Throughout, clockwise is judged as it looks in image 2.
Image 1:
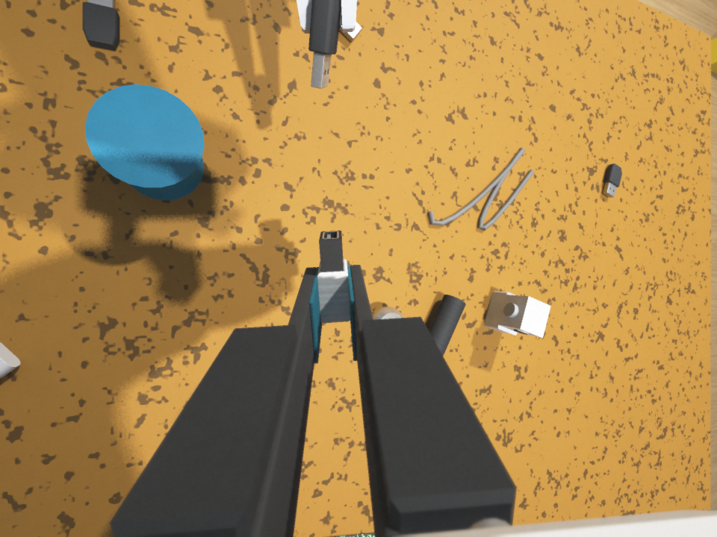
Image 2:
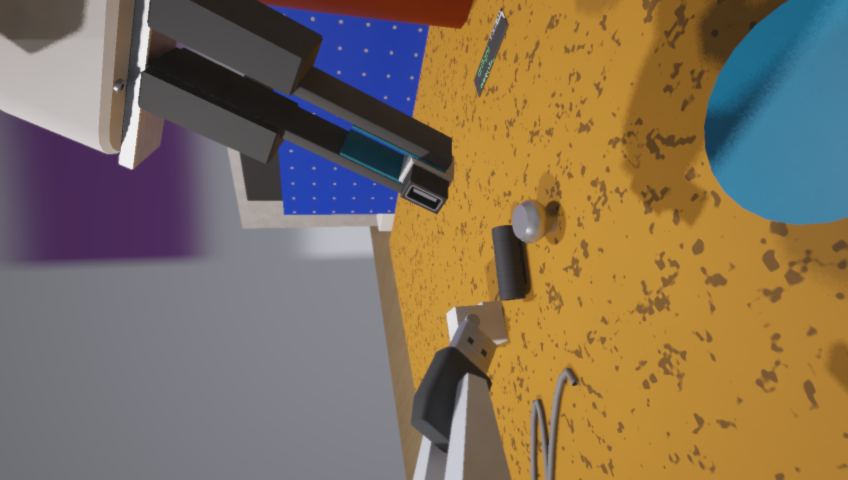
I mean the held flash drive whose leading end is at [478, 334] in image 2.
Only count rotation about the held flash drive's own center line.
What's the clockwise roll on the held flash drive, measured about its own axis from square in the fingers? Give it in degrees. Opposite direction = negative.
12.5
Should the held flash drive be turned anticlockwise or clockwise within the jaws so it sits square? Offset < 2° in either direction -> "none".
Anticlockwise
